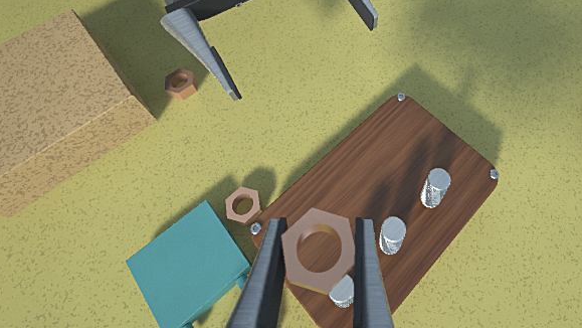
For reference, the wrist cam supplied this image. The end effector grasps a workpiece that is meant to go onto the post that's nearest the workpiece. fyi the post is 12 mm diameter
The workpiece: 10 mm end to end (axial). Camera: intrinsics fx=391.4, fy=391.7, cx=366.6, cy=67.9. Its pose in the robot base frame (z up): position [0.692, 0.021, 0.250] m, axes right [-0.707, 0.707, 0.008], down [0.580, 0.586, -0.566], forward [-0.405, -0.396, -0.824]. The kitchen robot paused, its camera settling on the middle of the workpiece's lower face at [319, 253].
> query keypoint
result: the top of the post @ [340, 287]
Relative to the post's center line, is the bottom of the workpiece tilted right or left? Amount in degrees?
left, 4 degrees
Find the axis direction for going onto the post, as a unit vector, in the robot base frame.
[0.00, 0.00, -1.00]
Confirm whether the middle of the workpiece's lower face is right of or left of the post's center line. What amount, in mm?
left, 3.0 mm
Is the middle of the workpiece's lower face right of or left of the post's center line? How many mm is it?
left, 3.0 mm
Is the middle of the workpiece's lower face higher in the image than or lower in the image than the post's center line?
higher
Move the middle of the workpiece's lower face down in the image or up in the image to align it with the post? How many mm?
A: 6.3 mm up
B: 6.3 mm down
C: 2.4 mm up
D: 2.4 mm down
D
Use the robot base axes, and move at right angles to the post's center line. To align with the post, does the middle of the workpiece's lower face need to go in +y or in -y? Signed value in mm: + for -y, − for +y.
-3.9
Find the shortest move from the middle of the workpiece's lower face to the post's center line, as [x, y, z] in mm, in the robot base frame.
[-0.4, 3.9, 0.0]
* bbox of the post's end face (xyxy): [327, 272, 353, 302]
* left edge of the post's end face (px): [327, 287]
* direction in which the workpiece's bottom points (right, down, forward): [-0.09, 0.56, 0.82]
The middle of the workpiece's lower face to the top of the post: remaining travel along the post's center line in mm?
Can't tell exactly when looking along the axis: probably 51 to 71 mm. A side view would help.
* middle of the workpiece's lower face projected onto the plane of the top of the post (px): [334, 281]
